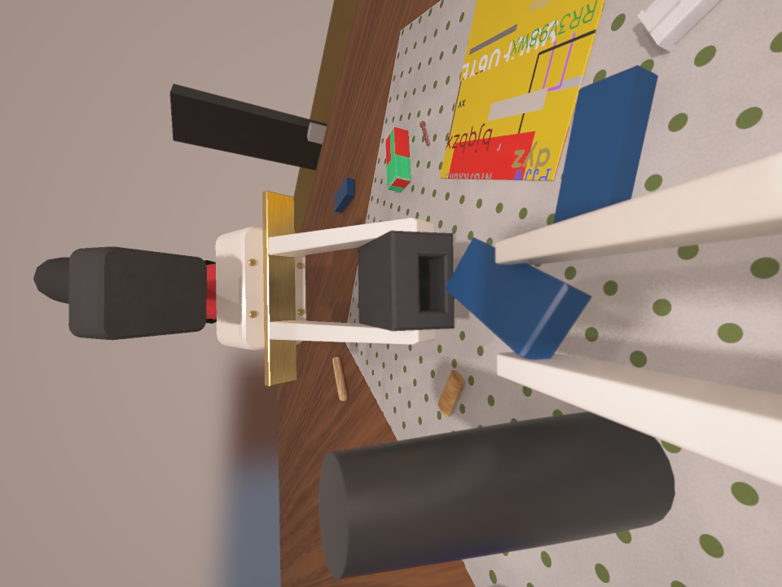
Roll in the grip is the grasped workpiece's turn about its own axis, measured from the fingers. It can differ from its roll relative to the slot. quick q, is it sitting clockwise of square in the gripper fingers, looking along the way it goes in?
yes
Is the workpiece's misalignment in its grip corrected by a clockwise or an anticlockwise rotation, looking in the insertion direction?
Anticlockwise
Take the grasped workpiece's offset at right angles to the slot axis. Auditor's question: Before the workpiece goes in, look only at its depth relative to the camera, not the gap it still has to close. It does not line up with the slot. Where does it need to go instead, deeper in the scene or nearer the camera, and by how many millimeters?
Nearer the camera, 6.8 mm
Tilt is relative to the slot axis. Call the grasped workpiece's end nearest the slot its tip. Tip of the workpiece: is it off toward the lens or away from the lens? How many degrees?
Away from the lens, 6°
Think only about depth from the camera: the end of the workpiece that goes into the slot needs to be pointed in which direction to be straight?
Toward the camera
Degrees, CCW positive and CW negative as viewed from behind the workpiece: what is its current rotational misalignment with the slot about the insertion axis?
-21°
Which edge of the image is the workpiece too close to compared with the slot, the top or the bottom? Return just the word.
top
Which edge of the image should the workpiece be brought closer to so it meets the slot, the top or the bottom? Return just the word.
bottom
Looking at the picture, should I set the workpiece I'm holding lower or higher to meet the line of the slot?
lower
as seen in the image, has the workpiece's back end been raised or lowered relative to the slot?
it's been lowered.
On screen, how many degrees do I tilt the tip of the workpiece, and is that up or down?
22°, down
